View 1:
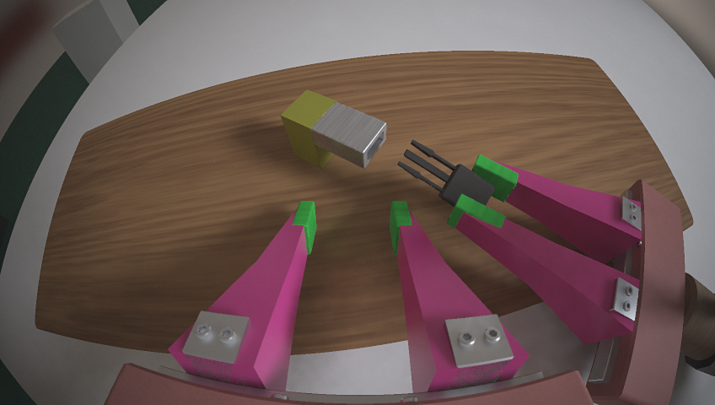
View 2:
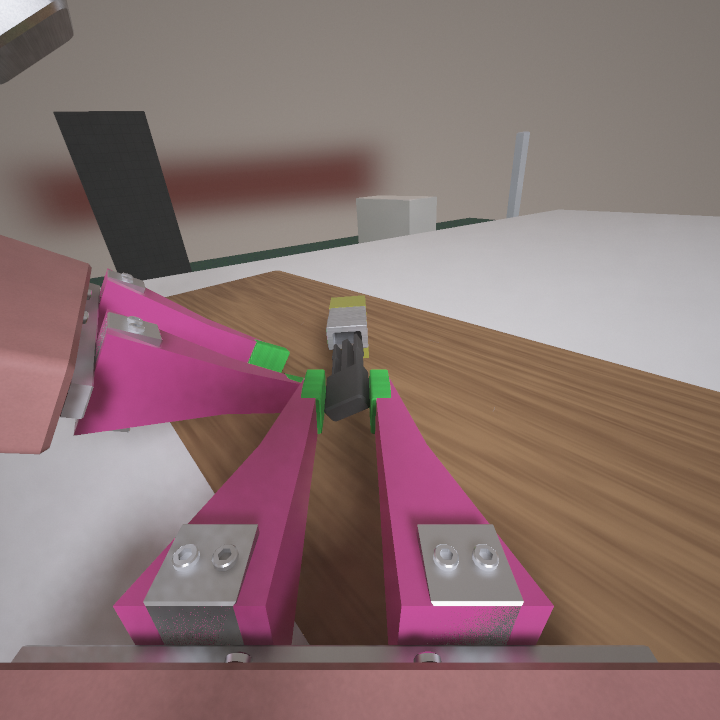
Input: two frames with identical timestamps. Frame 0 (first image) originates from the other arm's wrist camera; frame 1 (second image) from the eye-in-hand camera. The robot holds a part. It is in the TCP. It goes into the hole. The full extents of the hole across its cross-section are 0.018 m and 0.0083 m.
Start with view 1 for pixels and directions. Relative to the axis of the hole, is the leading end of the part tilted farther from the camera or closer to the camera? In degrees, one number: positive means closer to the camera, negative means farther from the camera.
+8.7
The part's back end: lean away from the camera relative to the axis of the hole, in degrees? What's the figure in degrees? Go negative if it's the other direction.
+8.7
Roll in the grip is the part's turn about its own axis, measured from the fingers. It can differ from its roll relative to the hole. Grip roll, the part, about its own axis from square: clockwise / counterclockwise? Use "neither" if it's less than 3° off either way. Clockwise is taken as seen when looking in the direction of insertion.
counterclockwise
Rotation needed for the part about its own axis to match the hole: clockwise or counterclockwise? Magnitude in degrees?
27.0° clockwise
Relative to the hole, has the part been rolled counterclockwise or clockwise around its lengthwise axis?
counterclockwise
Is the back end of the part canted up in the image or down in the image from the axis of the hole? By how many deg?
6.5° down
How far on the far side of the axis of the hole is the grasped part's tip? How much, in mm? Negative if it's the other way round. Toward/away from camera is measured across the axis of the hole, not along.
-2.9
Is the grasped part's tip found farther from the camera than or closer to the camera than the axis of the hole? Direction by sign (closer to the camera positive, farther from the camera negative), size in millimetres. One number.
+2.9
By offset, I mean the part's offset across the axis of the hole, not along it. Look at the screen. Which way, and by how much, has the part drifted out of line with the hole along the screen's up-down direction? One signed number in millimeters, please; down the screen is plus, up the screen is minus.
-3.5 mm
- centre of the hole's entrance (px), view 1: (375, 145)
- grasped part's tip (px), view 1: (405, 152)
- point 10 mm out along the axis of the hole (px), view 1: (391, 153)
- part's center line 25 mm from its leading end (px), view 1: (444, 177)
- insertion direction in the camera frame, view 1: [-0.85, -0.45, 0.29]
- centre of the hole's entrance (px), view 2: (347, 337)
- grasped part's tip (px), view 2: (348, 343)
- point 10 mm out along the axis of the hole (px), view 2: (347, 344)
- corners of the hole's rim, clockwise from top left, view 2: (332, 332), (361, 330), (362, 343), (333, 344)
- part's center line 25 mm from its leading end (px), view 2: (347, 372)
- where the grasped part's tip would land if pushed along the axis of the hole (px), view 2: (348, 331)
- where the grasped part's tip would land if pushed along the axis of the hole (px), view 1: (376, 139)
